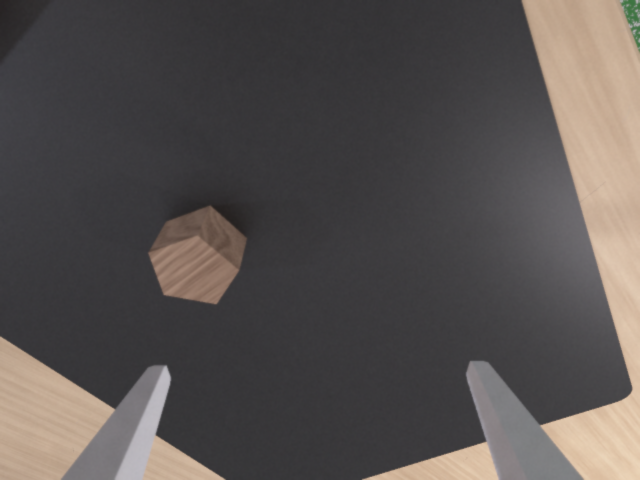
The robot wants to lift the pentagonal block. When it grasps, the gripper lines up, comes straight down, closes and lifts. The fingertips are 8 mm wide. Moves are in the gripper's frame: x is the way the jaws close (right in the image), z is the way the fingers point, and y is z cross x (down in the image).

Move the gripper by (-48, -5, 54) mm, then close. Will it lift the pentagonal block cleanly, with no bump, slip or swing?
Yes

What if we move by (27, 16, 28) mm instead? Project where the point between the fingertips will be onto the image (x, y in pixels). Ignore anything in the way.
(385, 336)

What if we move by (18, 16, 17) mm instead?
(366, 360)

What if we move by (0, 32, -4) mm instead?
(319, 435)

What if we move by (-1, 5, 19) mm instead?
(315, 336)

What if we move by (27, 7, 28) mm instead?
(386, 320)

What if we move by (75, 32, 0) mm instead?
(519, 421)

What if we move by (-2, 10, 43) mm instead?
(312, 301)

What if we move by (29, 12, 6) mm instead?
(399, 374)
